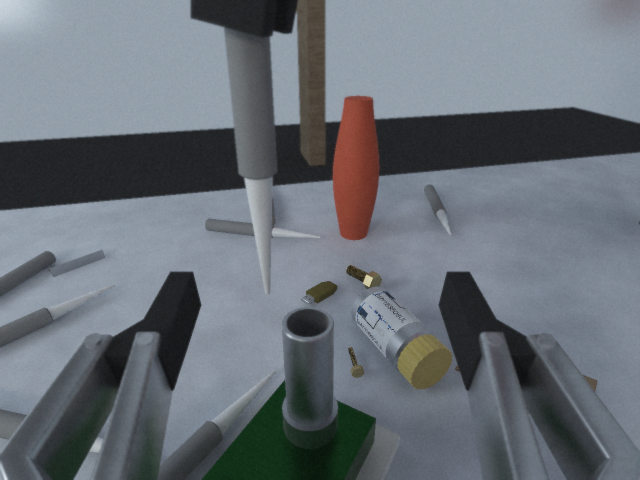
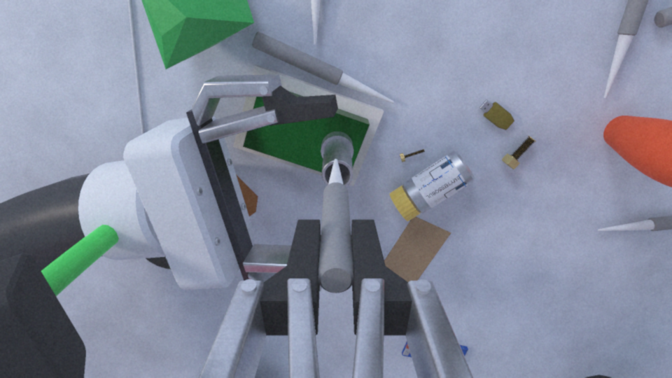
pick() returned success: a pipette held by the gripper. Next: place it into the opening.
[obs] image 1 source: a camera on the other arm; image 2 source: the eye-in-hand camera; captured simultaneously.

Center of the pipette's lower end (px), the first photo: (267, 292)
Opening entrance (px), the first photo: (307, 322)
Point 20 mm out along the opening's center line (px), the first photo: (306, 276)
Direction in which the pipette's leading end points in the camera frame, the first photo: [0.00, 0.88, 0.48]
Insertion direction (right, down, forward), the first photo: [0.01, 0.88, 0.48]
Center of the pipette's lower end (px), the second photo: (335, 160)
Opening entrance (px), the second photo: (337, 175)
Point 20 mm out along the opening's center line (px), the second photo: (337, 188)
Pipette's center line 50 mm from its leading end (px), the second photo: (335, 198)
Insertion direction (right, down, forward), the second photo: [0.00, -0.41, 0.91]
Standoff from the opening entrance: 12.3 mm
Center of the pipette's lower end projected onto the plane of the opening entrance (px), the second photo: (335, 153)
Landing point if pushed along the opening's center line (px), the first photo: (270, 319)

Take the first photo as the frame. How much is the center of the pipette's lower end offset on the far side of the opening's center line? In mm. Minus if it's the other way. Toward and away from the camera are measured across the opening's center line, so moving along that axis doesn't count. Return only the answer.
3.0

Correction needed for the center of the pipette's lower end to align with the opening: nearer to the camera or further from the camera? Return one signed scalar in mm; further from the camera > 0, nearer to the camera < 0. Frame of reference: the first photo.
-3.0

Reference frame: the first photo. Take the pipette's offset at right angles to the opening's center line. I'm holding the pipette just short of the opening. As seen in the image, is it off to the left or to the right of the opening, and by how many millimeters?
To the left, 13.8 mm

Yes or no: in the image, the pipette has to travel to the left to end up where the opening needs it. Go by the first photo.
No
